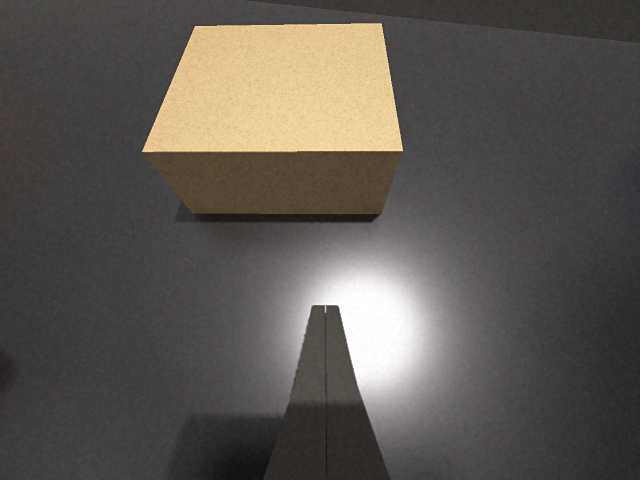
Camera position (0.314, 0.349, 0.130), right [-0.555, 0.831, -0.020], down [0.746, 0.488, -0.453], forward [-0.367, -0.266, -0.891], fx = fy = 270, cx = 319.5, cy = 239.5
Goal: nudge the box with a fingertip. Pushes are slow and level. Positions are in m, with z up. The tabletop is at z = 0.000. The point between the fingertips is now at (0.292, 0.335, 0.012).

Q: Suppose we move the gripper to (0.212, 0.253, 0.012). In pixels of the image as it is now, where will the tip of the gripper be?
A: (287, 128)

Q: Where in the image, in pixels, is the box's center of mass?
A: (286, 118)

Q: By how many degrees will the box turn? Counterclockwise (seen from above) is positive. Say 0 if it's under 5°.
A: 0

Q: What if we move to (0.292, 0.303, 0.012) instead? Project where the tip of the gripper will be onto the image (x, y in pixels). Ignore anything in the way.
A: (269, 271)

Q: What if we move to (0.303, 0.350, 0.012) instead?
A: (341, 353)

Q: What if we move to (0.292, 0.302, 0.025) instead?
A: (260, 258)

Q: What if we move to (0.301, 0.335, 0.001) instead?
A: (314, 331)

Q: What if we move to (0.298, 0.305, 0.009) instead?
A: (265, 286)

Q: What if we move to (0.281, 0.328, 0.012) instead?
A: (326, 280)
